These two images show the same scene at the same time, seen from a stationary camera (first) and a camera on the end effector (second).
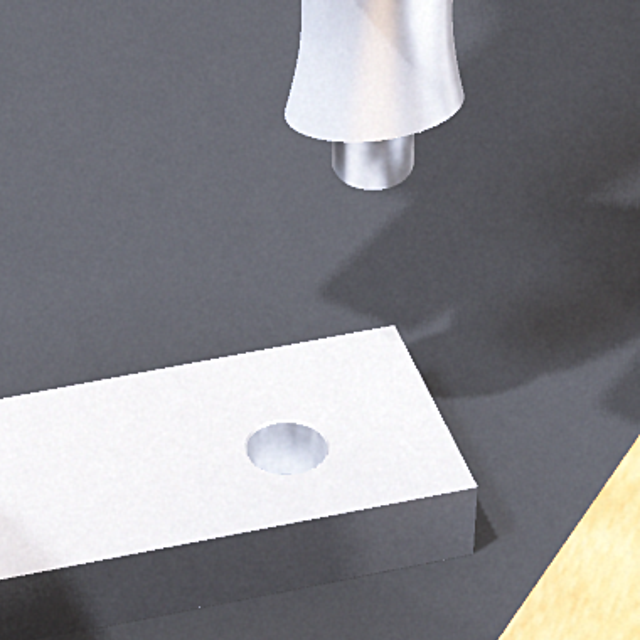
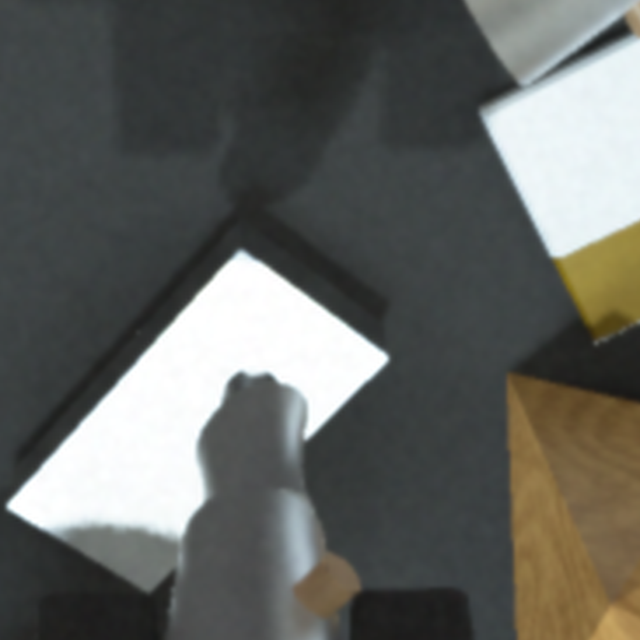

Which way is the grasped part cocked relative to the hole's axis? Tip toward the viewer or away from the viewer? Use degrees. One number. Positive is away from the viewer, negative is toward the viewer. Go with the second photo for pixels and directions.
0.0

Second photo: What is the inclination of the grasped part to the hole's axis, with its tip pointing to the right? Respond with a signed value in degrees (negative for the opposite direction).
0.0

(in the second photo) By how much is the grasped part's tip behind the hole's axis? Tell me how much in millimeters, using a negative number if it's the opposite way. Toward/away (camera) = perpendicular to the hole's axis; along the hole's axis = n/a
-12.1

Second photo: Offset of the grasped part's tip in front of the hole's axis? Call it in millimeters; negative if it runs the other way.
12.1
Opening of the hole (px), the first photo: (286,446)
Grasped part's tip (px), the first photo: (372,167)
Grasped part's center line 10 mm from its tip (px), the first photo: (375,57)
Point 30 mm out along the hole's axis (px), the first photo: (288,133)
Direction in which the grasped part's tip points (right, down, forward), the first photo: [0.07, 0.74, 0.67]
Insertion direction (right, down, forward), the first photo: [0.07, 0.74, 0.67]
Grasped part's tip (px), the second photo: (251,400)
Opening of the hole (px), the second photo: (252,392)
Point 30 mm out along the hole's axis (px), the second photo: (255,562)
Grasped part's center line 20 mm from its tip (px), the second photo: (252,524)
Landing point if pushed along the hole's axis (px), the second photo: (249,296)
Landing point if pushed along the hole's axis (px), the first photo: (367,364)
